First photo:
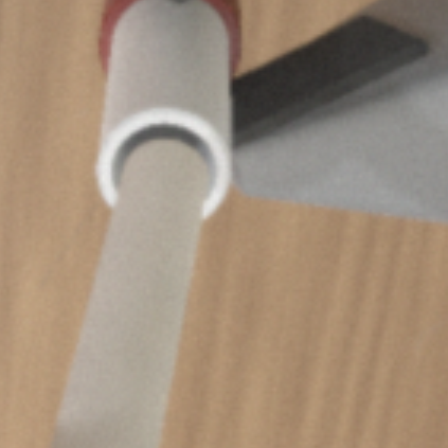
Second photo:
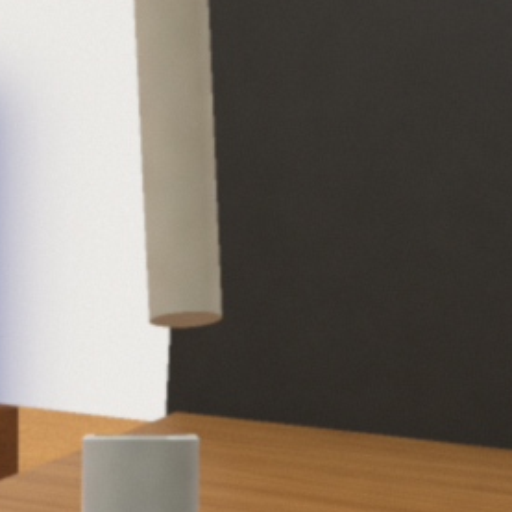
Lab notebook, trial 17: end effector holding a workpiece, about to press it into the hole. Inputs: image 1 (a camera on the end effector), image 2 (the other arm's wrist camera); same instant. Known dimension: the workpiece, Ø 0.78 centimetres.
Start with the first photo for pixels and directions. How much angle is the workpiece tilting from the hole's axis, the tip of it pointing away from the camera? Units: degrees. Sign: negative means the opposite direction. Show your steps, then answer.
Tip at (166, 177)
30 mm back along its center line: (122, 370)
If it were straight, that would be at (158, 343)
The difference has a component of 29.6 px farther from the camera
At about 11.25 px/mm, that's 29.6 / 11.25 = 2.6 mm
Its back end leans asin(2.6 / 30) = 5° that way, so its tip points closer to the camera
=> -5
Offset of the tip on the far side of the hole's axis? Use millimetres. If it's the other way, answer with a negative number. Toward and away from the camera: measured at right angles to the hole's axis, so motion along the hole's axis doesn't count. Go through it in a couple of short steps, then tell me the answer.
The first photo: tip at (166, 177), hole at (163, 172)
The second photo: tip at (185, 319), hole at (140, 435)
Let g be the gap along the axis, d the offset away from the first photo's camera, and s the offset to the right in the first photo
s ≈ 0.2 mm
In the first photo it looks 0.4 mm out along the axis: 0.42 g + 0.91 d = 0.4
In the second photo it looks 12.1 mm out along the axis: 1.0 g - 0.01 s = 12.1
Solving: g = 12.1 mm, d = -5.1 mm
=> -5.1
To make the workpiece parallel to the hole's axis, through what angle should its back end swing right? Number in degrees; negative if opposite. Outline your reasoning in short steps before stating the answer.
Tip at (166, 177)
30 mm back along its center line: (122, 370)
If it were straight, that would be at (158, 343)
The difference has a component of 34.8 px left
At about 13.02 px/mm, that's 34.8 / 13.02 = 2.7 mm
Its back end leans asin(2.7 / 30) = 5° that way, so its tip points right
=> 5
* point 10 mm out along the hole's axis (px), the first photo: (161, 218)
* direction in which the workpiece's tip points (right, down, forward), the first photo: [0.17, -0.61, 0.77]
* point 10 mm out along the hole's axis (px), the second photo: (141, 341)
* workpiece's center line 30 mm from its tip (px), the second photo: (171, 26)
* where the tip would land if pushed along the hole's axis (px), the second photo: (184, 435)
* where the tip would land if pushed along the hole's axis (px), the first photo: (168, 123)
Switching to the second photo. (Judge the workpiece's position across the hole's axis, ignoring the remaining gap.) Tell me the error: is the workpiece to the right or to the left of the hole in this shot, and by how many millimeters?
To the right, 4.7 millimeters
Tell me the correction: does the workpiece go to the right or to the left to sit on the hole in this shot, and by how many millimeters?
To the left, 4.7 millimeters
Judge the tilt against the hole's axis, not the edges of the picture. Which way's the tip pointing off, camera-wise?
Toward the camera.
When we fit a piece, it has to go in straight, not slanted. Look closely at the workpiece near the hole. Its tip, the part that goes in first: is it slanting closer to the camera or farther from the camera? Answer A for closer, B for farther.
A
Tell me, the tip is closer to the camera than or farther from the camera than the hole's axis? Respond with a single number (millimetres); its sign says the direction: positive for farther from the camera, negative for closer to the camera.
-1.8
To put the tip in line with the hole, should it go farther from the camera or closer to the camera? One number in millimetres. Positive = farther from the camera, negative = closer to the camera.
1.8
